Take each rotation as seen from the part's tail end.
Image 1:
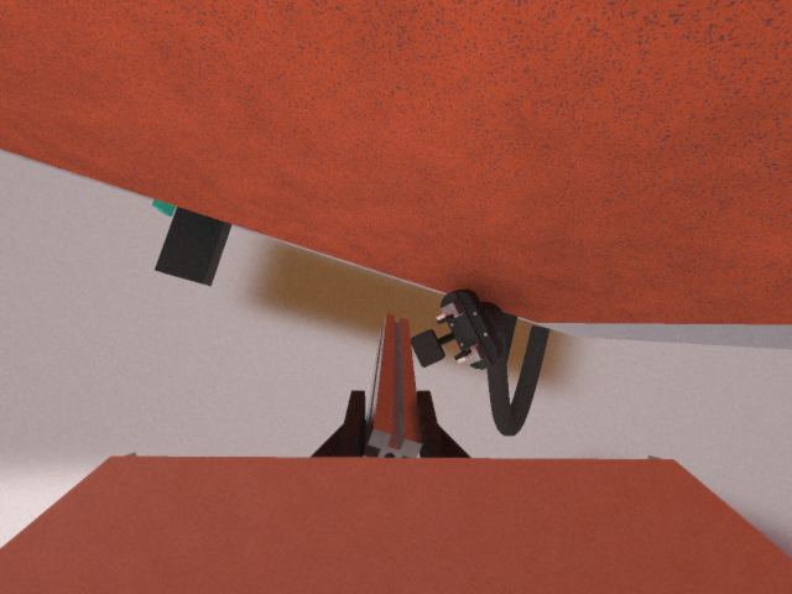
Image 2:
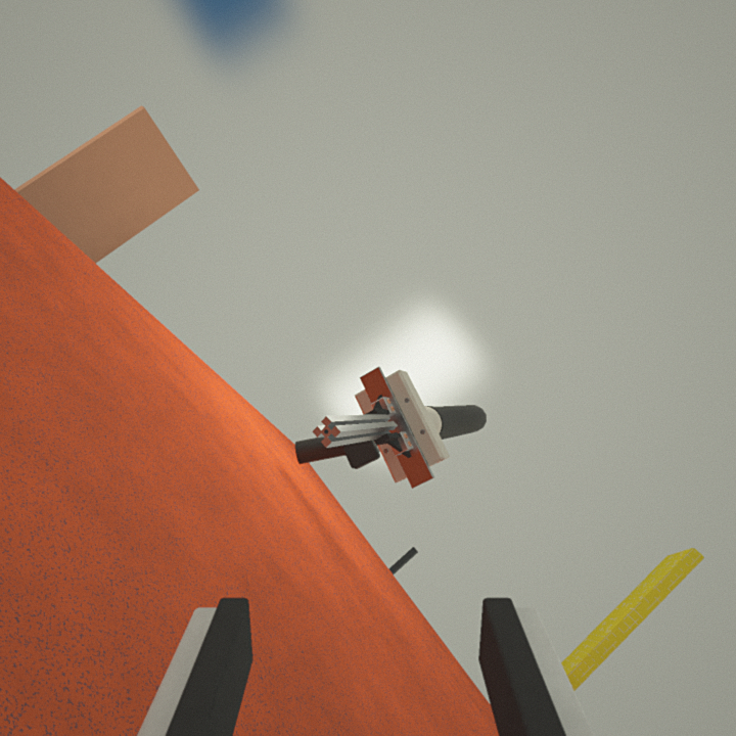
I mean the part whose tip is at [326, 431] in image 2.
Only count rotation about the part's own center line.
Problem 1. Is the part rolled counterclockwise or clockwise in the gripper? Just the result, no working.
clockwise

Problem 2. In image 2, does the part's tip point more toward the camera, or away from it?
toward

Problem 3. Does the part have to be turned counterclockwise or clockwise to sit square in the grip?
counterclockwise
